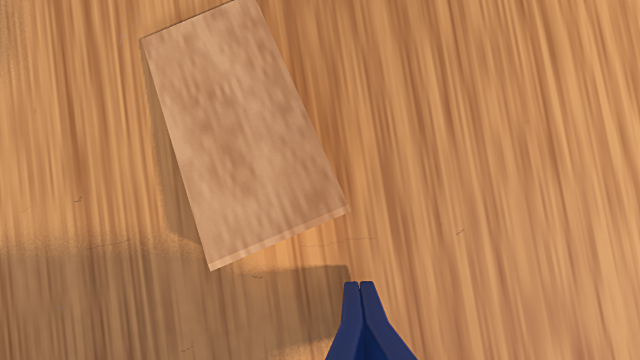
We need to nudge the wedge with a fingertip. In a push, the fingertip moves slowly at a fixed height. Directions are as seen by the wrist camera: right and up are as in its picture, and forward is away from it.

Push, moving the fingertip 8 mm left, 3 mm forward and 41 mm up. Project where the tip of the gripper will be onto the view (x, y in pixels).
(333, 186)

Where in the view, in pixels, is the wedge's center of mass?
(251, 150)

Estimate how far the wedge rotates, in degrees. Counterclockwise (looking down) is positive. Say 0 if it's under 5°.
19
